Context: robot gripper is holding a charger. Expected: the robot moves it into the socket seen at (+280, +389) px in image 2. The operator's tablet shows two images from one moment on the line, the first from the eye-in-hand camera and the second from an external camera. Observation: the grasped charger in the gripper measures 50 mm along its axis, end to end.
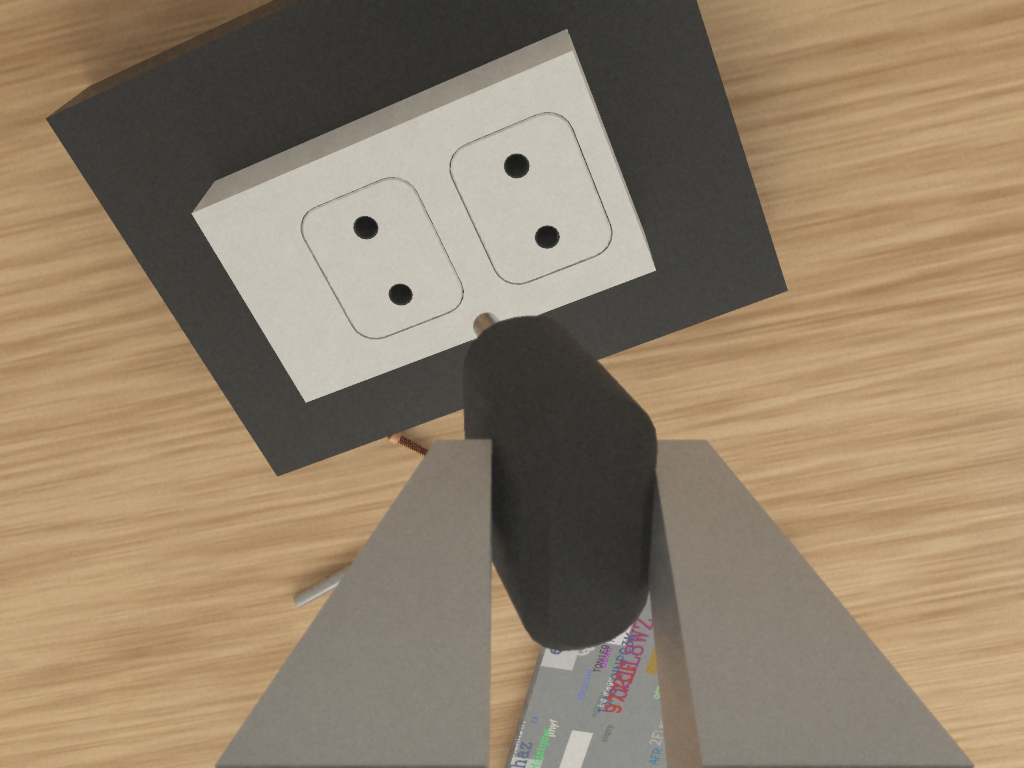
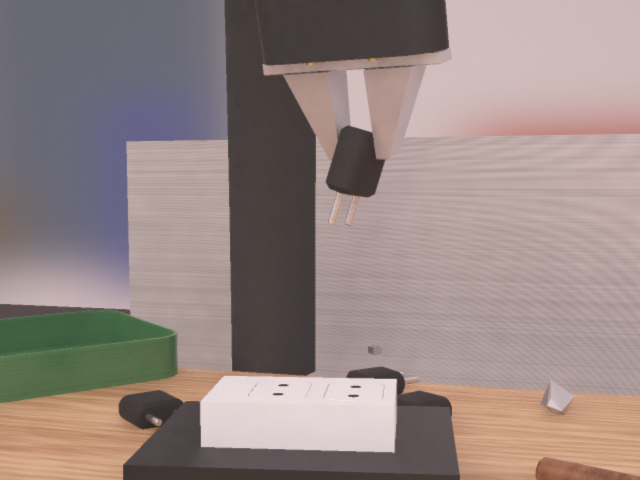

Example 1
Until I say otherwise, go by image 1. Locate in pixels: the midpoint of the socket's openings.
[383, 261]
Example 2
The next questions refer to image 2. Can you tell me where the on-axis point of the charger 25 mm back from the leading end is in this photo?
[353, 178]
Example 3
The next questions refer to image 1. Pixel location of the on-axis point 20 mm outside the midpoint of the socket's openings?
[374, 297]
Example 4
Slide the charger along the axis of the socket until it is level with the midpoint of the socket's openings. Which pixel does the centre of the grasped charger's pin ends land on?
[492, 195]
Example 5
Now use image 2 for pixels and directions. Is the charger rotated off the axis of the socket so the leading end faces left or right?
left
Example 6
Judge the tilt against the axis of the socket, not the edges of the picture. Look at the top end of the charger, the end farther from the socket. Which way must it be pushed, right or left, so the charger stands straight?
Left
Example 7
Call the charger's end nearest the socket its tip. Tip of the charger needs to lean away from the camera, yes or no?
No
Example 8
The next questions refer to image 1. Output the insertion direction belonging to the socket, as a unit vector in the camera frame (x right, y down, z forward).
[0.00, -0.50, 0.86]
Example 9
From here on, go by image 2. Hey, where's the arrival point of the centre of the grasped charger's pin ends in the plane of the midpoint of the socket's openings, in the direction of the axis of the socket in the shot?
[340, 388]
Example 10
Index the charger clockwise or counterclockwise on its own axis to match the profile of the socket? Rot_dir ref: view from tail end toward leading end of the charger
counterclockwise
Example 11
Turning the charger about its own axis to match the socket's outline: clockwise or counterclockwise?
counterclockwise
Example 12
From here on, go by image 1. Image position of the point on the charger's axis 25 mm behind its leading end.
[533, 448]
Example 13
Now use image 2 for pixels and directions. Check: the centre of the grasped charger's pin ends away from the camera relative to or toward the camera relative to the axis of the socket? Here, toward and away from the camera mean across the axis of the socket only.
away
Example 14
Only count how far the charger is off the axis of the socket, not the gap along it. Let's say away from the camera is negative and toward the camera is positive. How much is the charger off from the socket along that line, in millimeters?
-1.5 mm
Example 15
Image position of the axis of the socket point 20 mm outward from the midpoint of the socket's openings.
[280, 352]
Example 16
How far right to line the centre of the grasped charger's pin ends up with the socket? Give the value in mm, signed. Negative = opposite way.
-31.3
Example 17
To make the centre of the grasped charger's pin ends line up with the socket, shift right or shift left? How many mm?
31.3 mm left
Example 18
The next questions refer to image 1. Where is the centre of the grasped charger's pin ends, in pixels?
[486, 378]
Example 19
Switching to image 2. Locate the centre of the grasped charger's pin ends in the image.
[339, 224]
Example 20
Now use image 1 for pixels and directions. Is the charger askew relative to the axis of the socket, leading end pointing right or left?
left
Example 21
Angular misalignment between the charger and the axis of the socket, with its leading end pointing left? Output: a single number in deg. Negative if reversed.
15
